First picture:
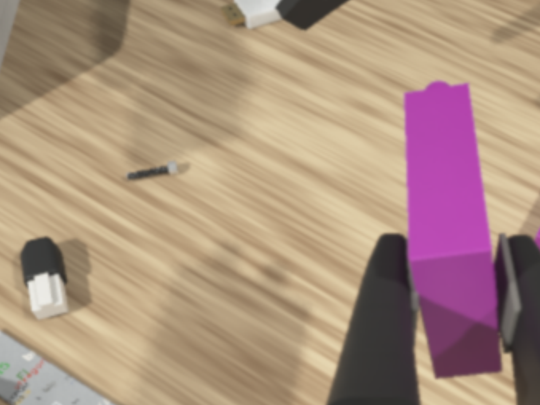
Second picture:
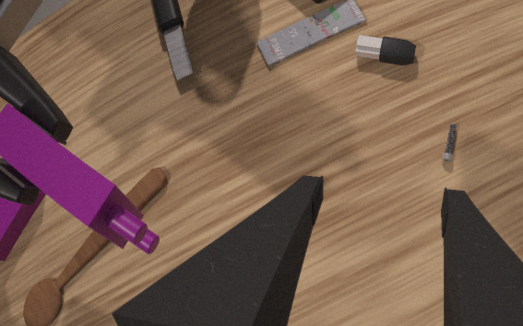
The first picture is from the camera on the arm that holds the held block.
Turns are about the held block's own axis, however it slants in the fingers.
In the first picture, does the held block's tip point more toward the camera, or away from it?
away
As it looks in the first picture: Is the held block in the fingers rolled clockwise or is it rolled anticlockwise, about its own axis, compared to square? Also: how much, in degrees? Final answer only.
12° anticlockwise
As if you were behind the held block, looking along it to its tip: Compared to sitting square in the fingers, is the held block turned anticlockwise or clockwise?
anticlockwise
